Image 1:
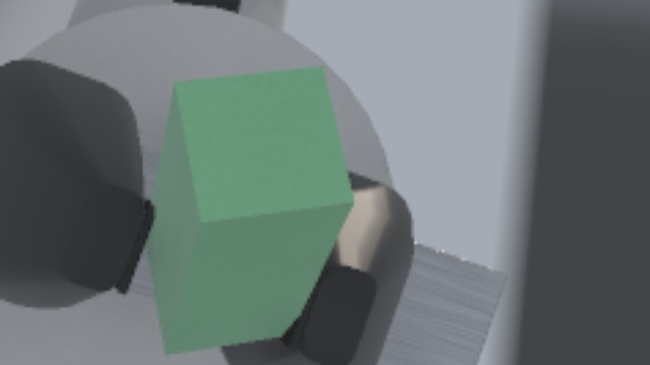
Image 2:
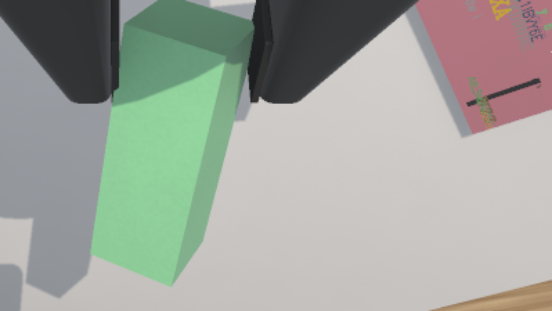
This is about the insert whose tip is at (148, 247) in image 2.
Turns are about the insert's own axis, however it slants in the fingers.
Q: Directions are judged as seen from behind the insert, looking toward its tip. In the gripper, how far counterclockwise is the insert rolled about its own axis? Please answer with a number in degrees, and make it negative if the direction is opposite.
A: -25.5
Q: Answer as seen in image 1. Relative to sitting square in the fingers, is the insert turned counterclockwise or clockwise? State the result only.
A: Counterclockwise
